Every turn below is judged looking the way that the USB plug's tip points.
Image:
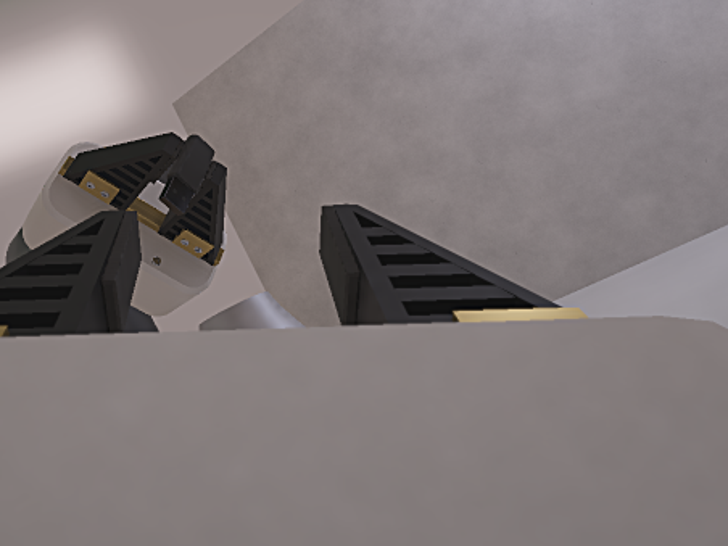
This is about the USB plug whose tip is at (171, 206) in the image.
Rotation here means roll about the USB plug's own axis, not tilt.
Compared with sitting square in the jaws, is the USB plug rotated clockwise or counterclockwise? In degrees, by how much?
counterclockwise, 15°
